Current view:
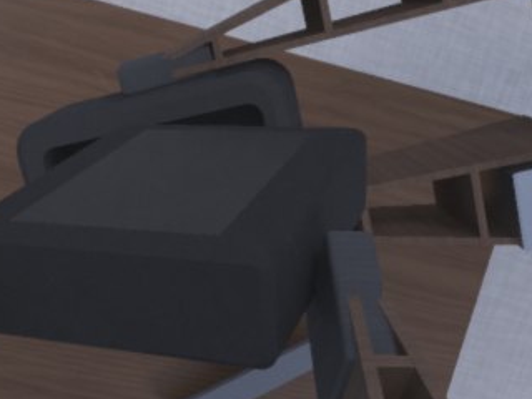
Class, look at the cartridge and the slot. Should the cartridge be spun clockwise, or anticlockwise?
anticlockwise

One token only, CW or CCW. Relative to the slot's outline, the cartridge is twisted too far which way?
CW

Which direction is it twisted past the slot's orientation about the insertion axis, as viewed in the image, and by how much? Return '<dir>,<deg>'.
clockwise,11.1

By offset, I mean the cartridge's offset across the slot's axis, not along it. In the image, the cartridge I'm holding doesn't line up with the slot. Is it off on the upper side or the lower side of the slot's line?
upper

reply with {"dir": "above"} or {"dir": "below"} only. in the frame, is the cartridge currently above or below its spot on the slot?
{"dir": "above"}

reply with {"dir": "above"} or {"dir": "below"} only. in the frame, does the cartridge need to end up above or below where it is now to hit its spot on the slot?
{"dir": "below"}

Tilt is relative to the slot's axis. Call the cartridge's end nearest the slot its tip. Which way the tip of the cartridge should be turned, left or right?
It should be turned to the left.

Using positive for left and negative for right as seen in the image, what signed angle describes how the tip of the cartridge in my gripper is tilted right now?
-10.1°

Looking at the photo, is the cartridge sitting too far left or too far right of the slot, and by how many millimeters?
Too far right, 19.0 mm

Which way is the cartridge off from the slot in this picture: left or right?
right

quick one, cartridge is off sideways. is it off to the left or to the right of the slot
to the right

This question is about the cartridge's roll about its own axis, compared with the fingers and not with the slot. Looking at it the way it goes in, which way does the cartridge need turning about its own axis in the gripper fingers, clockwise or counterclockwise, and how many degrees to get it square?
5.7° clockwise

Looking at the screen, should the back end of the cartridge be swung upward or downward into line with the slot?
upward

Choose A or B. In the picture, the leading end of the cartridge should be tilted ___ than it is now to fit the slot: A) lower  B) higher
A
